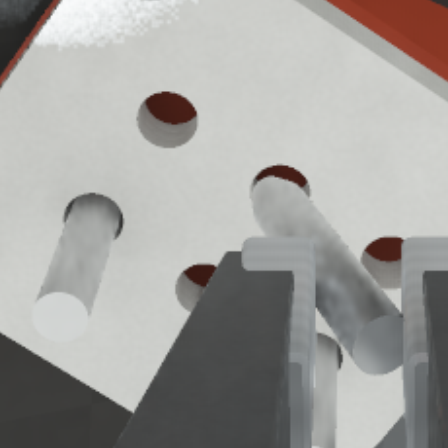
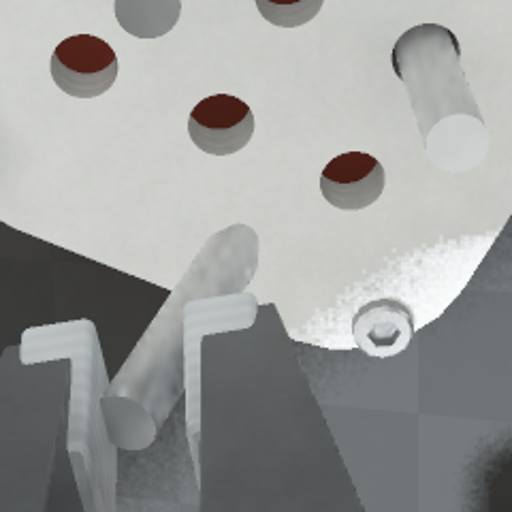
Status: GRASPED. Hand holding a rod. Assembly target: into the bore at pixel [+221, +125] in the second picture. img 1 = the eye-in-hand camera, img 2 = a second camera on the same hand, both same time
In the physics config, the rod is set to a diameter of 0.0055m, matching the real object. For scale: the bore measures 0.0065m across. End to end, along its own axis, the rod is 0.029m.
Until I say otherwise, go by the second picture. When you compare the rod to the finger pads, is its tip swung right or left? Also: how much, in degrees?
Right, 22°
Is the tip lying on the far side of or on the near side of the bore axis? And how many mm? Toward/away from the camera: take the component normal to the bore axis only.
Far side, 6.2 mm
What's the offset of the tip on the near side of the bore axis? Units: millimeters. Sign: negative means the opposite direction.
-6.2
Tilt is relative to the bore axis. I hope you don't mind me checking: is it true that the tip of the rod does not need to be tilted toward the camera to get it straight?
Yes
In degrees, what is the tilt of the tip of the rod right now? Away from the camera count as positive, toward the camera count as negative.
-2°
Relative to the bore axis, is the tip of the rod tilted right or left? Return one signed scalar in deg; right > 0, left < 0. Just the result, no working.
22
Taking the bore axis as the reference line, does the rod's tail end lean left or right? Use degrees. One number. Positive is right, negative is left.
-22
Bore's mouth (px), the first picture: (280, 192)
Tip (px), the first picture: (268, 192)
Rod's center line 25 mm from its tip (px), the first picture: (364, 319)
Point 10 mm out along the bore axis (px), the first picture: (275, 238)
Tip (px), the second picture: (241, 238)
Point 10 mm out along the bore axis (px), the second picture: (225, 170)
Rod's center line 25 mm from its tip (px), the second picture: (143, 394)
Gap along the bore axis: 12.0 mm
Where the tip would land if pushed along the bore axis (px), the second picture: (236, 180)
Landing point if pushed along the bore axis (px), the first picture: (274, 139)
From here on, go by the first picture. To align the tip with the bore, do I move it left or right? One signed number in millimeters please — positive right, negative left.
1.2
